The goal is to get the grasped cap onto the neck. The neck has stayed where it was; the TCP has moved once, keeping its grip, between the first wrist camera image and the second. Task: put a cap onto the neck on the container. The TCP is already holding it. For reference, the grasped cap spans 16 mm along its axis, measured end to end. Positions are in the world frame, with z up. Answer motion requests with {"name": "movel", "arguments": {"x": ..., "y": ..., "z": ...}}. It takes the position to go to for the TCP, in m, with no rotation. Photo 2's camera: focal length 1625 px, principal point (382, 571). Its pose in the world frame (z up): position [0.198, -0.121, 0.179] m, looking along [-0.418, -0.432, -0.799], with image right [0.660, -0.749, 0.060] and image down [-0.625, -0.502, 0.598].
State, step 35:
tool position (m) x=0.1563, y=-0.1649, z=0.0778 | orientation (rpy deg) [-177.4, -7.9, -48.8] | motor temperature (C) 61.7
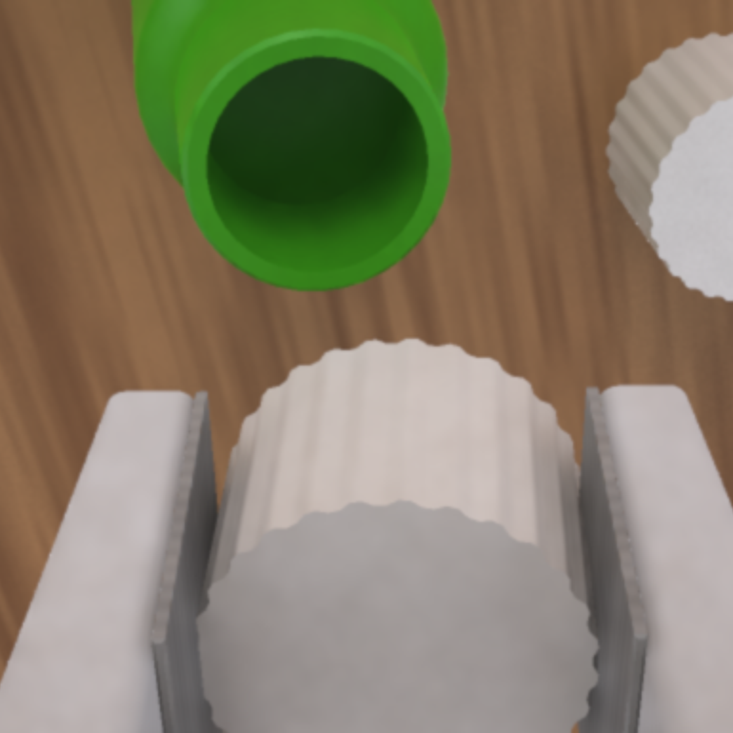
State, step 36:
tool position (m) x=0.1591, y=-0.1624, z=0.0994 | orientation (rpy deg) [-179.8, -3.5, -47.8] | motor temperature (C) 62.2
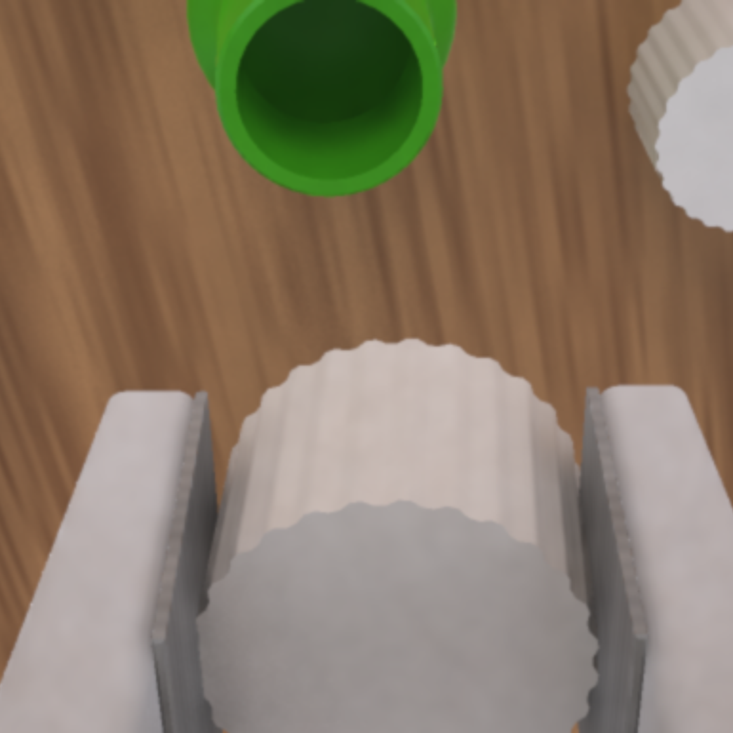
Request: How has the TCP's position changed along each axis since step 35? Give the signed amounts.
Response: x=0.0028, y=0.0025, z=0.0216
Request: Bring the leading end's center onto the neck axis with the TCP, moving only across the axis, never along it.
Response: {"name": "movel", "arguments": {"x": 0.1669, "y": -0.1513, "z": 0.0994}}
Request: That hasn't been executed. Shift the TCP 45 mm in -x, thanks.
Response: {"name": "movel", "arguments": {"x": 0.1141, "y": -0.1624, "z": 0.0994}}
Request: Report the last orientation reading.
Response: [-179.8, -3.5, -47.8]
